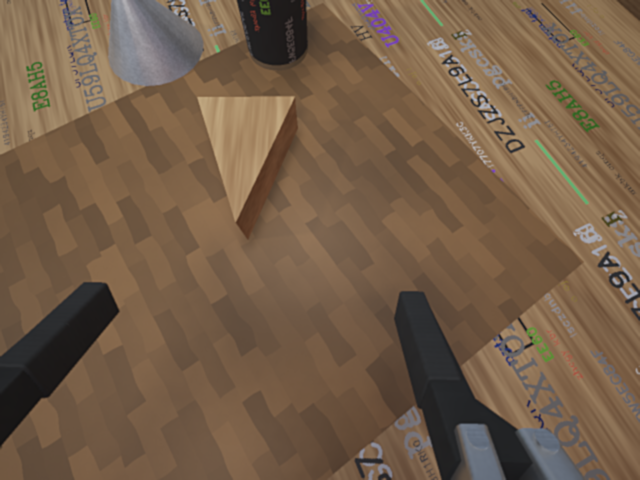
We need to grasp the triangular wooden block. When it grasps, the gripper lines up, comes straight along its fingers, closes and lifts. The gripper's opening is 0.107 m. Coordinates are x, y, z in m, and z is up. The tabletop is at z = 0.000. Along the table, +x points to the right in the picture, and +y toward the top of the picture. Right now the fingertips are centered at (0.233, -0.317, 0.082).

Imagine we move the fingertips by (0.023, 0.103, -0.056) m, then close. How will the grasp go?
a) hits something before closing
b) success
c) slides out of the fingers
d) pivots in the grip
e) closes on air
a
